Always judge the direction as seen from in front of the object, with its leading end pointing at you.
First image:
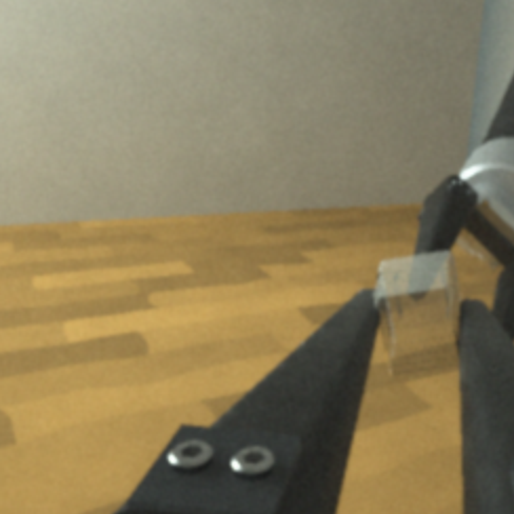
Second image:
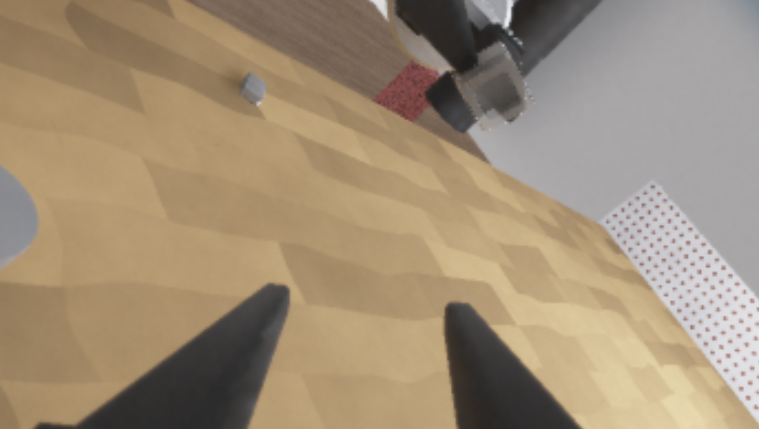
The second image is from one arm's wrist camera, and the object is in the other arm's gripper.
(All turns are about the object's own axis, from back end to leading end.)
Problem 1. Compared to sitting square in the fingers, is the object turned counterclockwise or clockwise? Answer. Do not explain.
clockwise
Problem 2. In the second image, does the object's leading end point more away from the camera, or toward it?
toward
